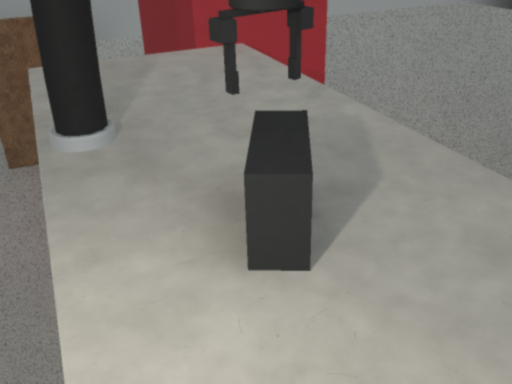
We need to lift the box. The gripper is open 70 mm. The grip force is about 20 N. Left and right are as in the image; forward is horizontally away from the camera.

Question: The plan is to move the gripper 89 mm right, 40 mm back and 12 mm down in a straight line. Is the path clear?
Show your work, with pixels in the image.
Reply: Path of the gripper's tip: [264, 85] to [358, 107]
Height above the table: 124 mm to 112 mm
Nothing is in the way.
Answer: Yes
